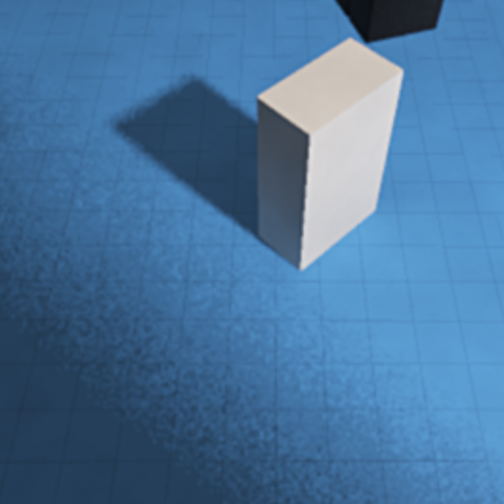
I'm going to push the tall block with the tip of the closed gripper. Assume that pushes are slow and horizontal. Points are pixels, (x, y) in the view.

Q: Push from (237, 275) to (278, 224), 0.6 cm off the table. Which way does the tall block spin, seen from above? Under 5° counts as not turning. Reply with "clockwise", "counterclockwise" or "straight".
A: clockwise
